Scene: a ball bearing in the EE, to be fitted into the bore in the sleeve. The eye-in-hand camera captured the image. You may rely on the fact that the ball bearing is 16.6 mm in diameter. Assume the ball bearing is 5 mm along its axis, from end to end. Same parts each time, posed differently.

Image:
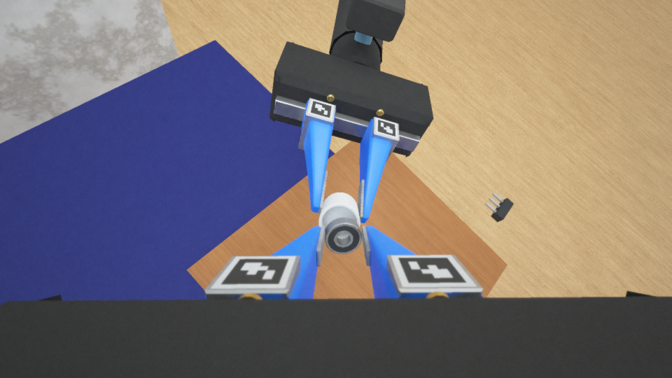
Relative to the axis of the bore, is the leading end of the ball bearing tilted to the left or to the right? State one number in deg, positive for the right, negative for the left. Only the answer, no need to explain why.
-6
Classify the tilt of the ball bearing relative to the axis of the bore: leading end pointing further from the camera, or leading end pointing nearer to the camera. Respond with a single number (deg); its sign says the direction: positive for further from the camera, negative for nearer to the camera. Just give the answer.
-12
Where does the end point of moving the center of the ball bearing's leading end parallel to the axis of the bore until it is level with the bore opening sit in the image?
(342, 226)

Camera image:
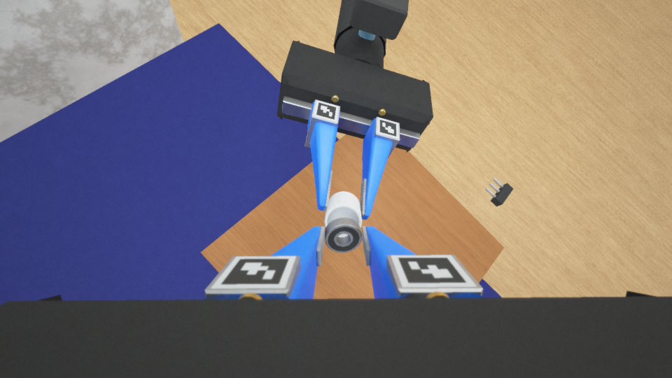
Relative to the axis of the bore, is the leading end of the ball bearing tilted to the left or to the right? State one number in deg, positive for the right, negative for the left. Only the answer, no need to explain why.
-7
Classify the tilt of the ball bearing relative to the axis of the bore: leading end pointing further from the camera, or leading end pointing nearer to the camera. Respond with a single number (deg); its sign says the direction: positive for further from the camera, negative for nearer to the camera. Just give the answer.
-14
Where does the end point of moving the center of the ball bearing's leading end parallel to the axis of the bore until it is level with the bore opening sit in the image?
(343, 213)

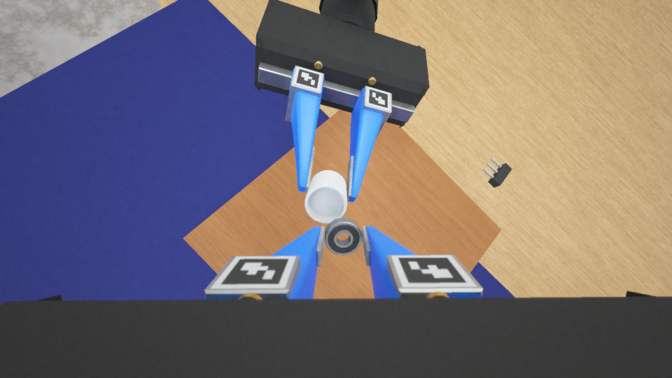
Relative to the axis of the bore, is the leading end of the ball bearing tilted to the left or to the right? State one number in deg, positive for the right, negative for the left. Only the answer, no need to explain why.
-5
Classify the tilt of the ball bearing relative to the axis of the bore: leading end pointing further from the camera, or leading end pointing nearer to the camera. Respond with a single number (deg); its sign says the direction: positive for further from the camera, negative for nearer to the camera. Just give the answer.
+2
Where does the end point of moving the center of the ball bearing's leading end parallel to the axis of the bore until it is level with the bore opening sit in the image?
(342, 225)

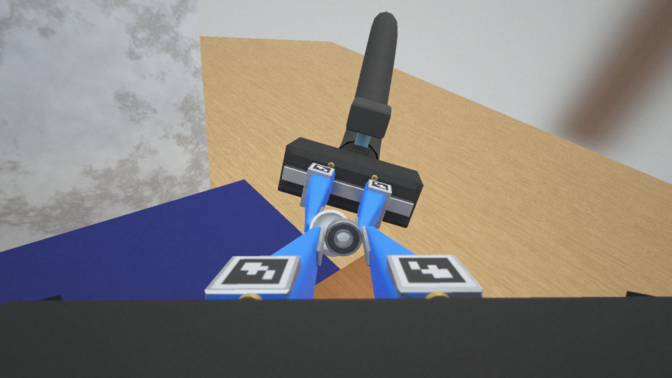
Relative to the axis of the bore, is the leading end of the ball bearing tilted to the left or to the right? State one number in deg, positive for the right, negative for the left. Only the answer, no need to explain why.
-2
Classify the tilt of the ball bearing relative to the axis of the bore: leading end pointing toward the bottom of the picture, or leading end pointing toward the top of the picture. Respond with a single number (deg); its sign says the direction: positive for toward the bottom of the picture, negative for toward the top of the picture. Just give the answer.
-32
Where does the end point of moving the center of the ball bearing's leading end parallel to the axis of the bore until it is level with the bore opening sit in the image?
(343, 237)

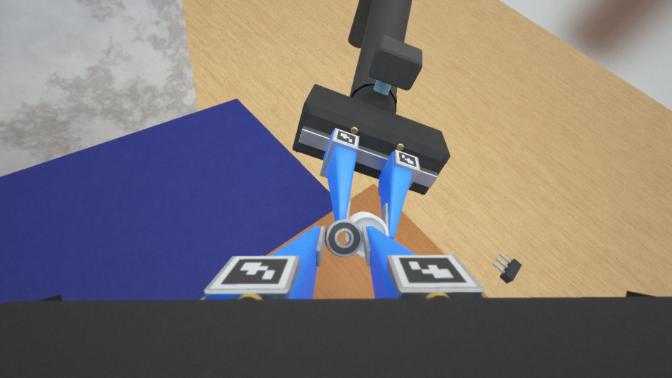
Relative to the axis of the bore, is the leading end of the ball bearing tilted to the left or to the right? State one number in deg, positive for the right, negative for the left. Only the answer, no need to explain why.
-9
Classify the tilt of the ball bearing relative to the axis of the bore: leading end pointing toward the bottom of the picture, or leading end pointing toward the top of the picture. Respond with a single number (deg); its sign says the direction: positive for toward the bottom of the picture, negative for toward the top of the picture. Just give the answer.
+7
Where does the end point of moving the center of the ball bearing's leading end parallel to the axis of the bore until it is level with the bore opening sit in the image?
(342, 237)
